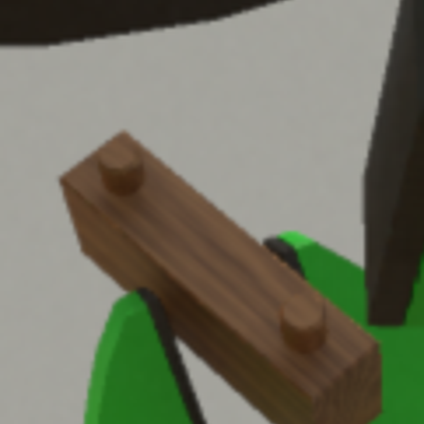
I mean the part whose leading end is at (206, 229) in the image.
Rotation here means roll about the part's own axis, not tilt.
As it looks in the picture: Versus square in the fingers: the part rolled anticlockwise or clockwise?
anticlockwise
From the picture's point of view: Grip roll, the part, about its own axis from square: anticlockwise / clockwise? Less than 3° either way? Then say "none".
anticlockwise
